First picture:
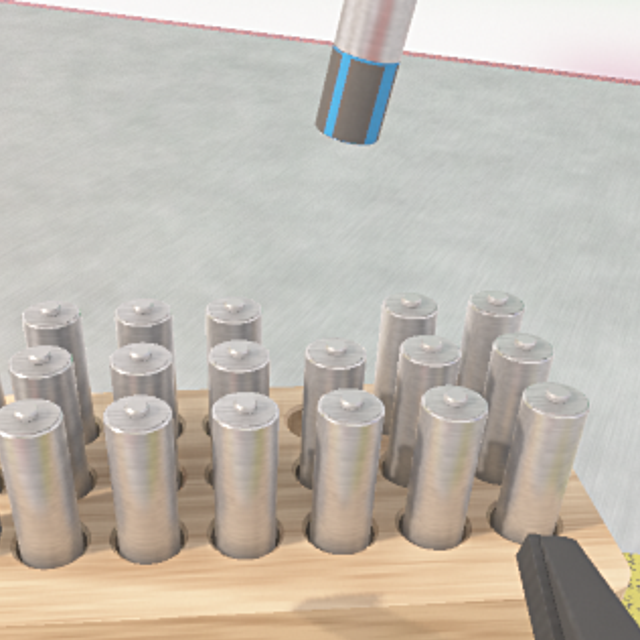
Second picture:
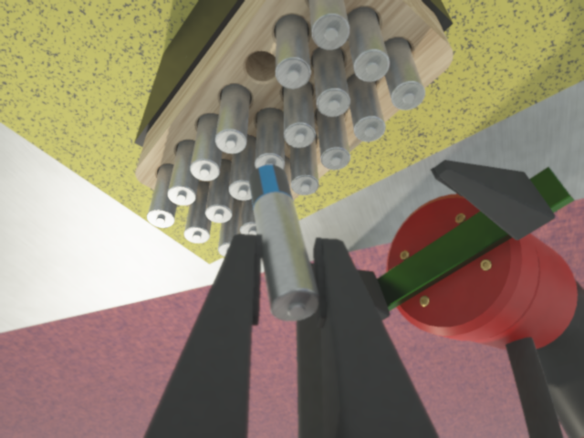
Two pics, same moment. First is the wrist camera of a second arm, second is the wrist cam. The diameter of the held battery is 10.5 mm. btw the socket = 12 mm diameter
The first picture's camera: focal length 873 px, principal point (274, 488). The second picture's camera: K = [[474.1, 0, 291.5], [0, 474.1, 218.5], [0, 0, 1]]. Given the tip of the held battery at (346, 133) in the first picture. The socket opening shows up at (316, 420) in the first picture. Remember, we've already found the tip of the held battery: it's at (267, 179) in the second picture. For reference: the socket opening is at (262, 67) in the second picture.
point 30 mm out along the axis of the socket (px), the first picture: (324, 283)
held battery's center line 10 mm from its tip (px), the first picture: (363, 67)
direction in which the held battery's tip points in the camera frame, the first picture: [-0.21, 0.74, 0.64]
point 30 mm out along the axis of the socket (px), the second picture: (259, 118)
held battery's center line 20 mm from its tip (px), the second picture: (278, 228)
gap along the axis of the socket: 57.0 mm
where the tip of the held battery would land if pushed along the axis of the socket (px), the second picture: (270, 68)
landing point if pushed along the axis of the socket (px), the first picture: (325, 427)
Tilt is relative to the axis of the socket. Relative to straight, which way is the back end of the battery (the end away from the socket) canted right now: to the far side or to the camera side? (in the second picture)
Camera side
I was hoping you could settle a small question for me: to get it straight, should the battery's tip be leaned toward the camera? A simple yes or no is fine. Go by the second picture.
Yes
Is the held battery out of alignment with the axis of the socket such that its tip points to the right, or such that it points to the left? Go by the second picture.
left
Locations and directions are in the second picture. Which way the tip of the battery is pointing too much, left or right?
It points too much to the left.
